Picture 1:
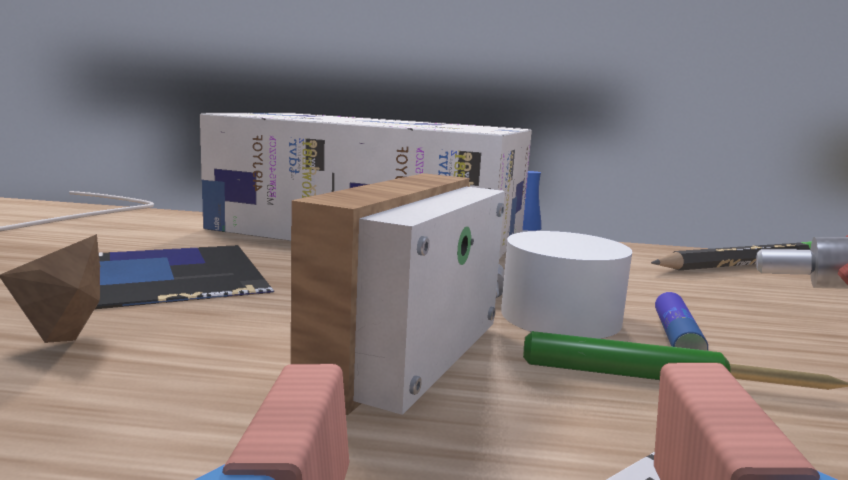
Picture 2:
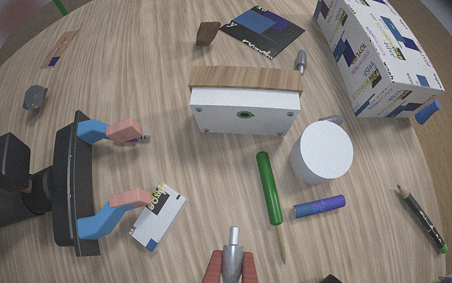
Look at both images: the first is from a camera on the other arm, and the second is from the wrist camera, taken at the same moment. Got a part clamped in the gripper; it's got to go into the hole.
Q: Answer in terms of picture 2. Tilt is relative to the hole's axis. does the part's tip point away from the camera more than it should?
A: yes
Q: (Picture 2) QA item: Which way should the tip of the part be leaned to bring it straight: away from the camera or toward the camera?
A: The tip should be leaned 8° toward the camera.
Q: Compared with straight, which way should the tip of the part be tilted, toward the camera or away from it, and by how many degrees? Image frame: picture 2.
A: Toward the camera, 8°
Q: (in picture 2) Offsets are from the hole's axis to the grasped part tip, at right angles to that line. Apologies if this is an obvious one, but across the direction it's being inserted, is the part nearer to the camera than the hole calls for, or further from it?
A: nearer
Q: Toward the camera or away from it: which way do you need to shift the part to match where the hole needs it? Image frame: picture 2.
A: Away
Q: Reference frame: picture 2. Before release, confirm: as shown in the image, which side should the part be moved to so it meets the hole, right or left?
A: Right
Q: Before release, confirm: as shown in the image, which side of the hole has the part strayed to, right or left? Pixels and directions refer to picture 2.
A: Left
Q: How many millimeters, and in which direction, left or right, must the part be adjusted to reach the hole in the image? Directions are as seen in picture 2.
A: 2 mm, right
